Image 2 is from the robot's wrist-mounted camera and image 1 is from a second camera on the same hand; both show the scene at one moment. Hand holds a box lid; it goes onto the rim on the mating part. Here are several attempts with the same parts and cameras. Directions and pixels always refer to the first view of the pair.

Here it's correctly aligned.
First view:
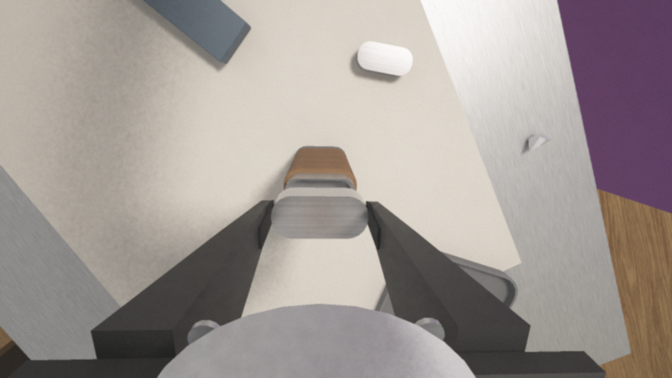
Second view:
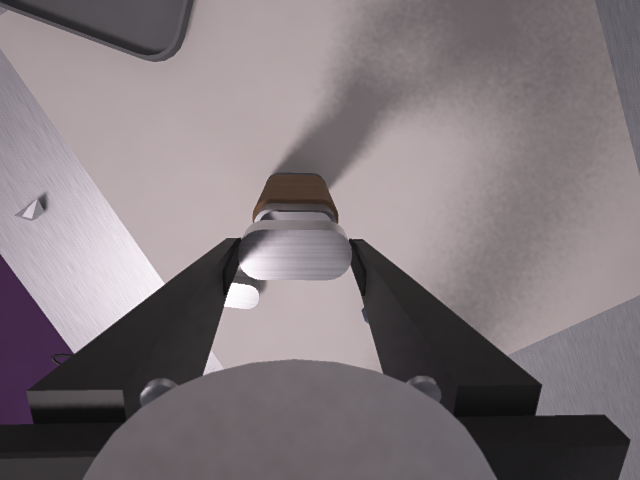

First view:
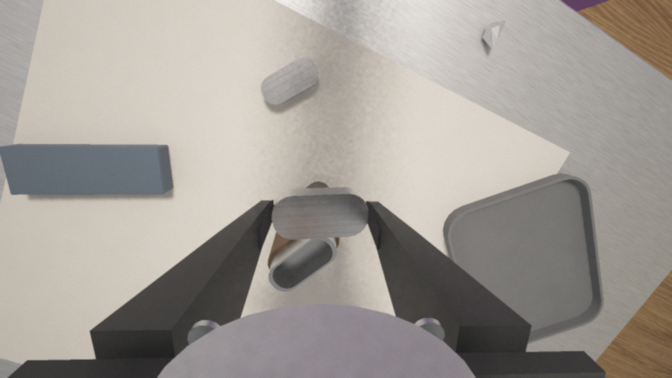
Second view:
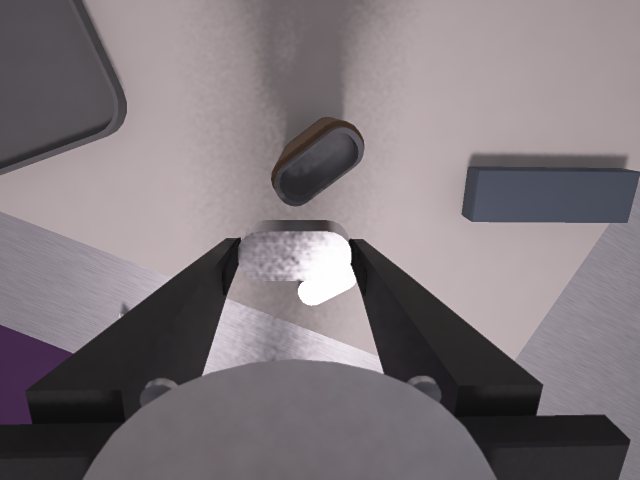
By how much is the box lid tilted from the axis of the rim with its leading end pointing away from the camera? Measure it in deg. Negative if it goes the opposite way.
2
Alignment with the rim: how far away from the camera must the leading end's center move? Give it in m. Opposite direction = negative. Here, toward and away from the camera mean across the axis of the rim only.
0.0335
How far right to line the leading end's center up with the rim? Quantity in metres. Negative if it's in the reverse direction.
-0.0080

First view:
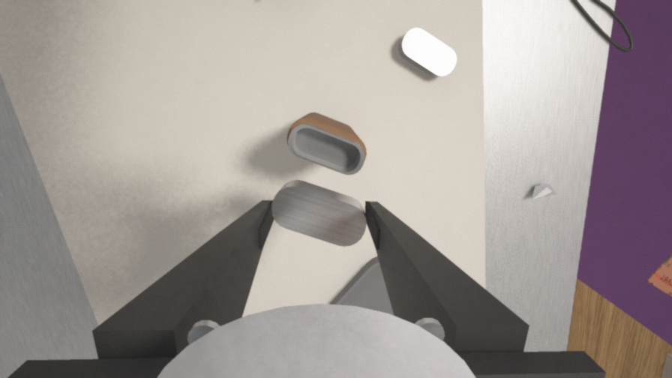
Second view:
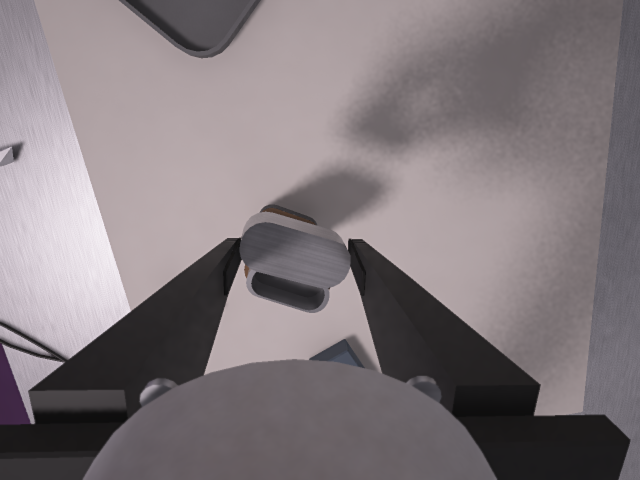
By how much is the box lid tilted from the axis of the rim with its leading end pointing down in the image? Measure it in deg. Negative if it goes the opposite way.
1
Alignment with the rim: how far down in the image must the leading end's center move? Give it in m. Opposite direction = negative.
-0.0283
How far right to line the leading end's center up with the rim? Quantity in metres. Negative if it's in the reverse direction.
0.0031

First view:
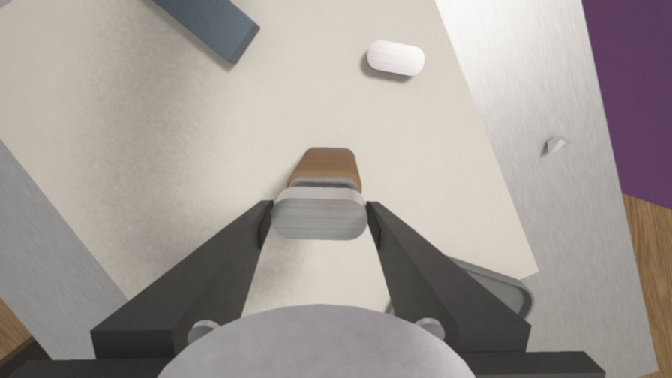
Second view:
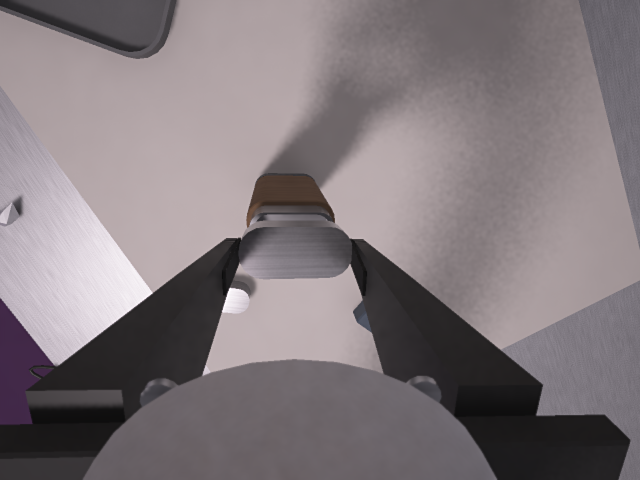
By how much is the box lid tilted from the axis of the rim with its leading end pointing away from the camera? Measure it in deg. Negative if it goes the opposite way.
-5
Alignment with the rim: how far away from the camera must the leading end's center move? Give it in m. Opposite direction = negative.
0.0005
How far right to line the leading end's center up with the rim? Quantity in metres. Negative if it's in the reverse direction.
0.0000

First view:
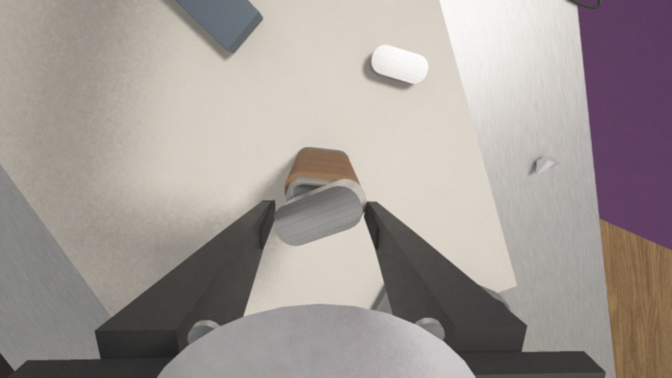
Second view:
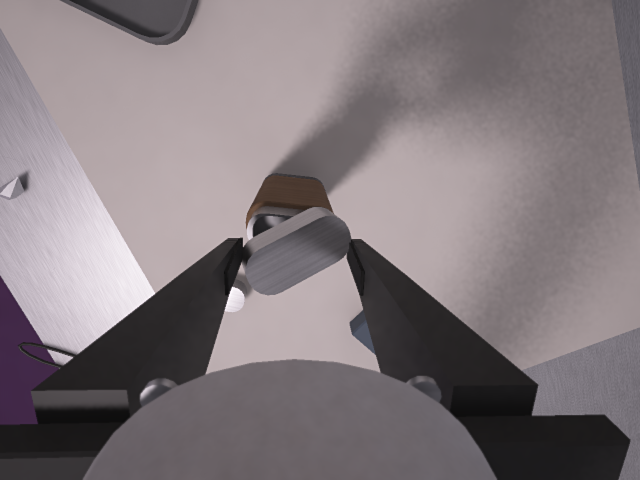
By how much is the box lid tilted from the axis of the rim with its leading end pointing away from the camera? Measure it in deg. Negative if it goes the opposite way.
2
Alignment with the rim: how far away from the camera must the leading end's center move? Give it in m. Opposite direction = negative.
0.0000
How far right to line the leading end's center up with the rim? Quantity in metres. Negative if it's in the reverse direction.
-0.0001
